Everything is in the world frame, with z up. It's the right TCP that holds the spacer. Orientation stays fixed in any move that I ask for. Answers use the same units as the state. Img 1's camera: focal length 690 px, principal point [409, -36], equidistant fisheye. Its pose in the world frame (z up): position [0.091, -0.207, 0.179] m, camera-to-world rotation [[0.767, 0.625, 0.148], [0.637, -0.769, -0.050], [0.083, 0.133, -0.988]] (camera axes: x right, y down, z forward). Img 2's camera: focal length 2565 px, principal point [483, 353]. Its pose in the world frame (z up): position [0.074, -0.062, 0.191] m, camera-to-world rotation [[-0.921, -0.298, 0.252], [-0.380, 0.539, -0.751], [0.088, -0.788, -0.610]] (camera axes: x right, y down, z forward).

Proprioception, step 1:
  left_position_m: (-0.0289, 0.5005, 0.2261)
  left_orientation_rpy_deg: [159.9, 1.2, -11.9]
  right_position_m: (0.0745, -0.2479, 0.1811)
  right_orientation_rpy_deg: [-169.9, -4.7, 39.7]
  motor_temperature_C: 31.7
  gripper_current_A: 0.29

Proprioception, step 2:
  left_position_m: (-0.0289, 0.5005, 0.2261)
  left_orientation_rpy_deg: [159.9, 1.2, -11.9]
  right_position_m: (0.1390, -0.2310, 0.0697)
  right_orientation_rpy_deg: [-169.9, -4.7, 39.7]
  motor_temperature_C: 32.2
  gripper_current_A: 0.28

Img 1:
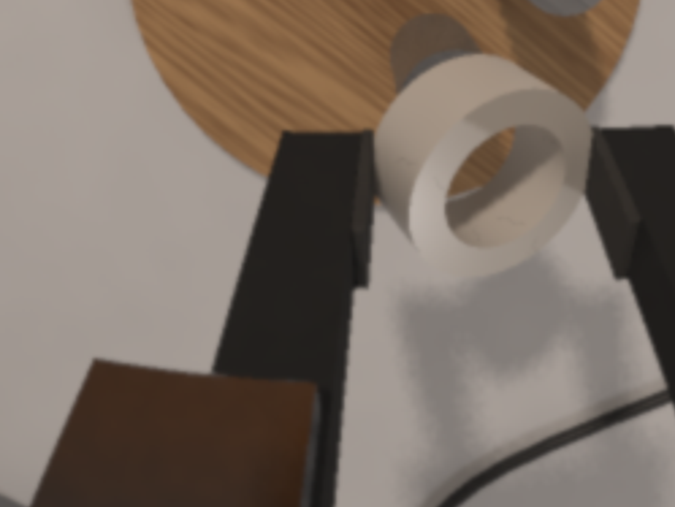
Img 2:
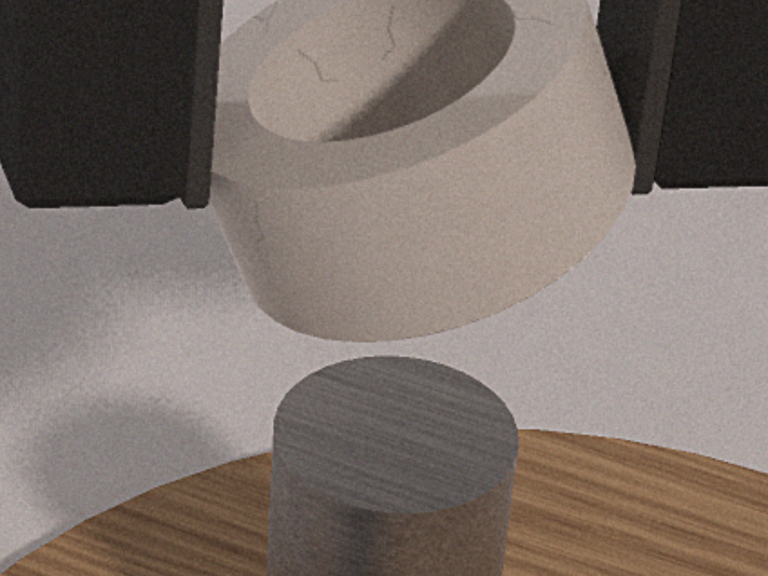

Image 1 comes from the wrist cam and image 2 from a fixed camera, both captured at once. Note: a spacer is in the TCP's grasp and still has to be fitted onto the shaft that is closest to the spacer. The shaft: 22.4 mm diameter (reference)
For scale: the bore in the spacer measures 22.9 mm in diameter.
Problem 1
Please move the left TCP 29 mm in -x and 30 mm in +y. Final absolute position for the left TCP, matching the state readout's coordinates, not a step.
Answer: (-0.0579, 0.5305, 0.2261)
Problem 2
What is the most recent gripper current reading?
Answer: 0.28 A
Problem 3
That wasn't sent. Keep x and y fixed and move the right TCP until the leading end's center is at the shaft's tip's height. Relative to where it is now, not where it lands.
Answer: (0.0000, 0.0000, -0.0238)
